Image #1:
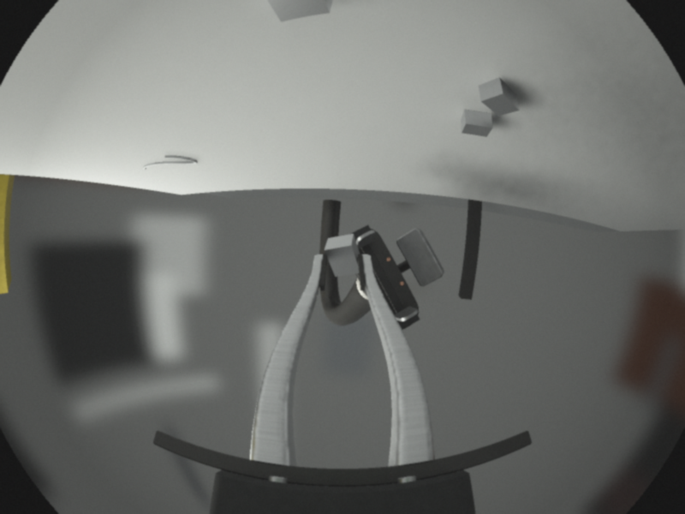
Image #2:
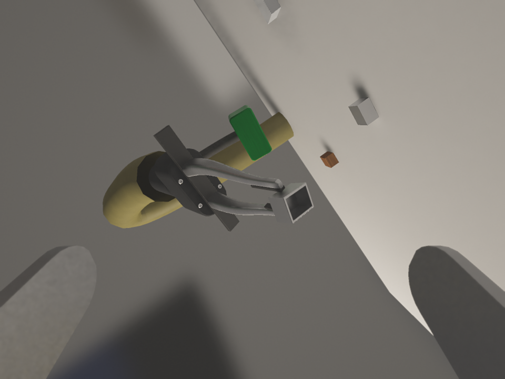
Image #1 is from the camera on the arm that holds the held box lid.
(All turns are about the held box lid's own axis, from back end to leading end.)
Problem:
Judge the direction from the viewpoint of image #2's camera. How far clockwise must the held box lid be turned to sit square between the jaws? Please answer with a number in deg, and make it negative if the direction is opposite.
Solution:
-17
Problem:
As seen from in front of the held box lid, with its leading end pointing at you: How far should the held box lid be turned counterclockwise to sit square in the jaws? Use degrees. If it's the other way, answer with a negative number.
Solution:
+17
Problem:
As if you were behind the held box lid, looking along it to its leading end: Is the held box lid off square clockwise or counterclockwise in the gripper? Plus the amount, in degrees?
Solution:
counterclockwise, 17°
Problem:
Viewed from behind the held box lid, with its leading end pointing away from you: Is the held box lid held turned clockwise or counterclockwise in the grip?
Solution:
counterclockwise
